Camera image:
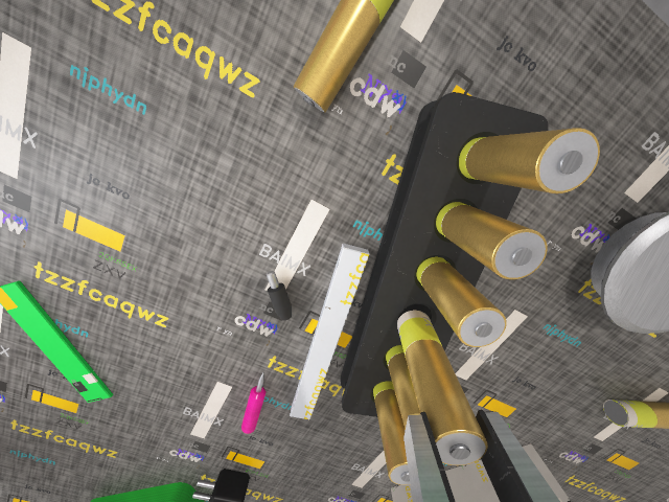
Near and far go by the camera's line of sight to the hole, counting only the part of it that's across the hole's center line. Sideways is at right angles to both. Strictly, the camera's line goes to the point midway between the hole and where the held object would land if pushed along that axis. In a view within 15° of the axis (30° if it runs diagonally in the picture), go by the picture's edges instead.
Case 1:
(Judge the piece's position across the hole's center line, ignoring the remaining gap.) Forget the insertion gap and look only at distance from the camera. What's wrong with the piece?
Too close to the camera.

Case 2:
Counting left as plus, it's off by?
3 mm

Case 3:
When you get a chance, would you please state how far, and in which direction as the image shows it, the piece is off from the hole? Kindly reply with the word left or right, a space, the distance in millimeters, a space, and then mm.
left 3 mm

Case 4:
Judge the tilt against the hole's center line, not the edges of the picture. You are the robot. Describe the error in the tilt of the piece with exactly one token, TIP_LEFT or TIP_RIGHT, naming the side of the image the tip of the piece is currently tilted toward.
TIP_RIGHT

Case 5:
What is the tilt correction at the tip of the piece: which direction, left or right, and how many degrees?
Left, 4°
